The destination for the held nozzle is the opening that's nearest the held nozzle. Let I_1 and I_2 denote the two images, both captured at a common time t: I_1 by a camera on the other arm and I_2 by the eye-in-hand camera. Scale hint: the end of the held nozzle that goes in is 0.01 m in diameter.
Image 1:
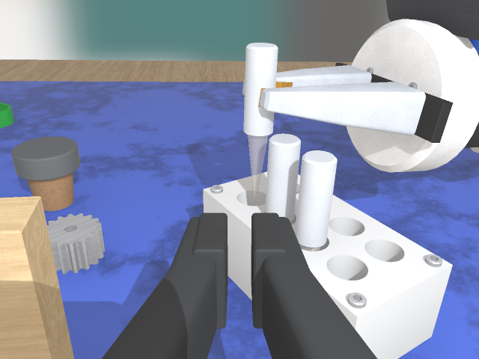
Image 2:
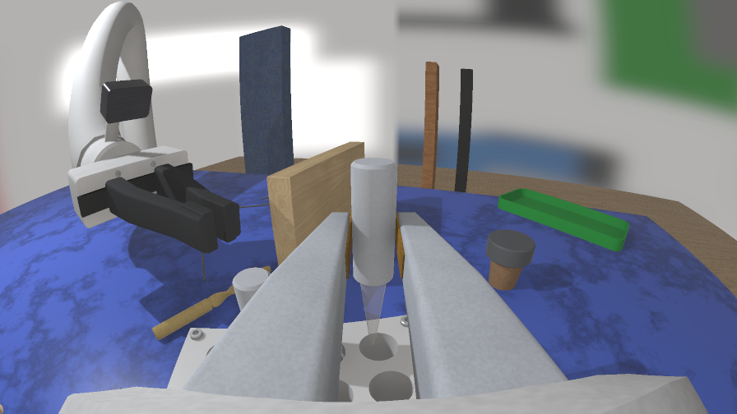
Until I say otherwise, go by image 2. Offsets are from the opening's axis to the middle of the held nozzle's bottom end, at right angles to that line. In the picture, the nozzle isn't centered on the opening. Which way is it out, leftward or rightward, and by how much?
Leftward, 2.6 mm

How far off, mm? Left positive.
2.6 mm

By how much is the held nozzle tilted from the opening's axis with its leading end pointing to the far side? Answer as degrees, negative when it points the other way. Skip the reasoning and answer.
0.1
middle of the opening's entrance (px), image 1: (252, 198)
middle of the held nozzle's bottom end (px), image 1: (255, 196)
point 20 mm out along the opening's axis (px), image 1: (254, 163)
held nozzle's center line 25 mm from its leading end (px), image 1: (257, 152)
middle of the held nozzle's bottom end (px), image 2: (372, 343)
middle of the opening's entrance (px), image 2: (378, 346)
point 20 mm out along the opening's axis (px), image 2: (379, 312)
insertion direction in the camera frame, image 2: [0.00, 0.94, 0.35]
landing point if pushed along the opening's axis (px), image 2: (372, 346)
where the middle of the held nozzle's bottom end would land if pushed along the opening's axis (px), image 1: (255, 200)
